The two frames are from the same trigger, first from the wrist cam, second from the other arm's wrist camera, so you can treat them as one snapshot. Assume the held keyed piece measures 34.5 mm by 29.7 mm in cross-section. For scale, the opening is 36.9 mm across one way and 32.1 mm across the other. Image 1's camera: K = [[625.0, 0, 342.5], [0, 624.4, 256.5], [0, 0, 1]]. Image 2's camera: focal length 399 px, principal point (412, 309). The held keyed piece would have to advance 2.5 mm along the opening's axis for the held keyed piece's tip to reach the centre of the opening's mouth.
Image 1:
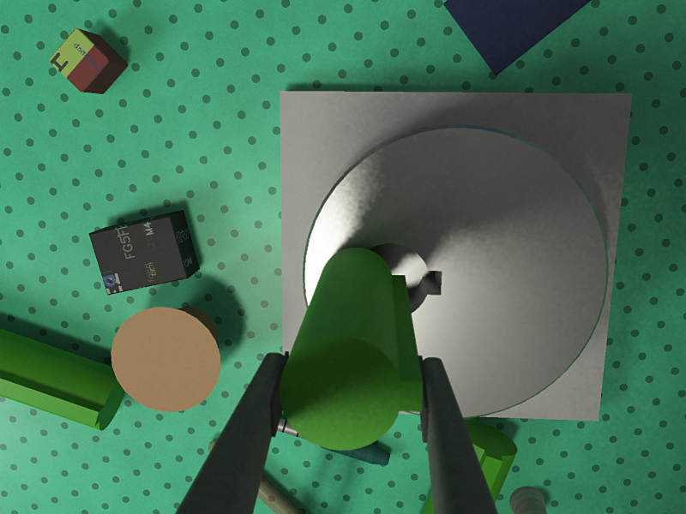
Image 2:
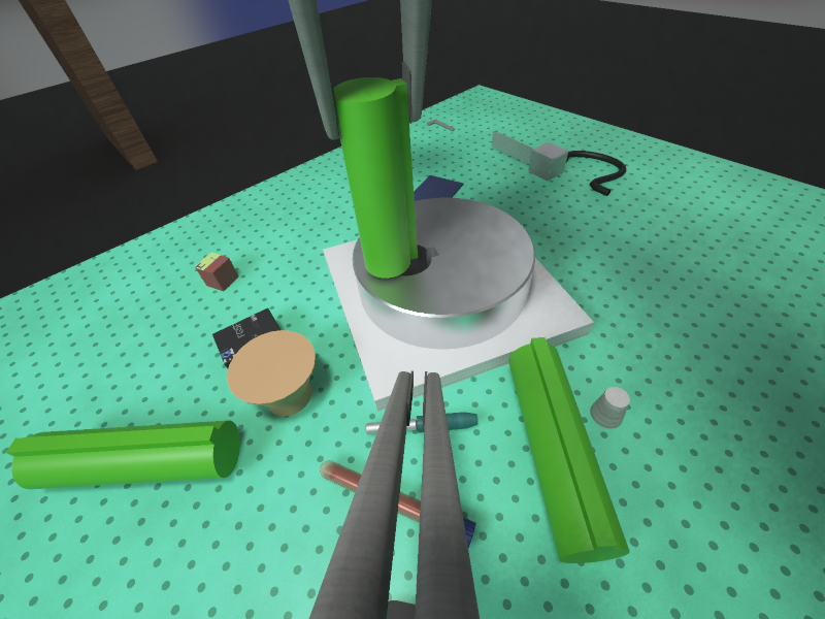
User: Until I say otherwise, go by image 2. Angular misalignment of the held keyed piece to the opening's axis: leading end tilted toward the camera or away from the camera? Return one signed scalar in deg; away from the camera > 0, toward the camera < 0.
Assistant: 0

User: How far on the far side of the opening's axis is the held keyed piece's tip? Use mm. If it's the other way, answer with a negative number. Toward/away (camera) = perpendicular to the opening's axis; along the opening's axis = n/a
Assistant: -3.7

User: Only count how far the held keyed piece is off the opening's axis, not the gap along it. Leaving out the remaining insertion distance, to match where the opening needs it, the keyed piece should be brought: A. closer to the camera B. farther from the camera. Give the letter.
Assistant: B
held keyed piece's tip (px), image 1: (356, 283)
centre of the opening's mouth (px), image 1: (390, 281)
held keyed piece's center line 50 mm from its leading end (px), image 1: (350, 322)
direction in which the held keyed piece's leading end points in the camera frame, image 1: [0.06, -0.21, 0.98]
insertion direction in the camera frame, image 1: [0.06, -0.21, 0.98]
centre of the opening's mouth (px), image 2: (407, 259)
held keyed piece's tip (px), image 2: (387, 262)
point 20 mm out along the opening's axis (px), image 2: (405, 235)
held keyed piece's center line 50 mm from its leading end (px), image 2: (378, 195)
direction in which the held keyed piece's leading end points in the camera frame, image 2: [0.06, 0.66, 0.75]
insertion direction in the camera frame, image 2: [0.06, 0.66, 0.74]
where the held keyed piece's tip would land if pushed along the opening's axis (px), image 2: (388, 265)
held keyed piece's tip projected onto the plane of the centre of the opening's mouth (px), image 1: (356, 281)

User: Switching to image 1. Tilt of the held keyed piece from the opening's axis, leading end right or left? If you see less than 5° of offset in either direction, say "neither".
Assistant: neither

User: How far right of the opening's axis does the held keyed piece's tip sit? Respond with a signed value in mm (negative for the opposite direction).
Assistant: -13.7
